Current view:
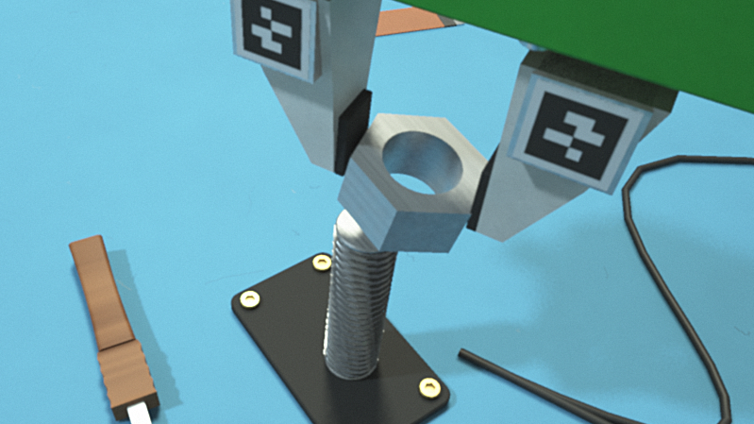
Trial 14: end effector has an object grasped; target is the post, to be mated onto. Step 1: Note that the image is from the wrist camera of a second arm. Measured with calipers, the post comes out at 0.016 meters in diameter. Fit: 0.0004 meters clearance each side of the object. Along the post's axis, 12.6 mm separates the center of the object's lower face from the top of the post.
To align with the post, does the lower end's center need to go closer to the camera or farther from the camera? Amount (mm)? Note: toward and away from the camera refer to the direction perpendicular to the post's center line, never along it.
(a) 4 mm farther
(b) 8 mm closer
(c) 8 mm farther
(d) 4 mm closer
a

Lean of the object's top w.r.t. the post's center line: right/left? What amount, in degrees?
9° right

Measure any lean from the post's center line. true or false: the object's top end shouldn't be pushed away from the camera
false

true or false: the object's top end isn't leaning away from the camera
true

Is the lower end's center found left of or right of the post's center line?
right

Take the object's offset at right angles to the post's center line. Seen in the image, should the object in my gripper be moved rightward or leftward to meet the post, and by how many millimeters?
Leftward, 7 mm

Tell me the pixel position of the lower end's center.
[403, 203]

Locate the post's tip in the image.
[368, 225]

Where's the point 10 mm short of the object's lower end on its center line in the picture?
[417, 173]

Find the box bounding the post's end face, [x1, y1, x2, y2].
[337, 203, 399, 249]

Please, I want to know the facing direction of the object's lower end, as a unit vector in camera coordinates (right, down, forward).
[-0.17, 0.59, 0.79]

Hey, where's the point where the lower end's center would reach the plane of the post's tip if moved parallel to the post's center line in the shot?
[396, 241]
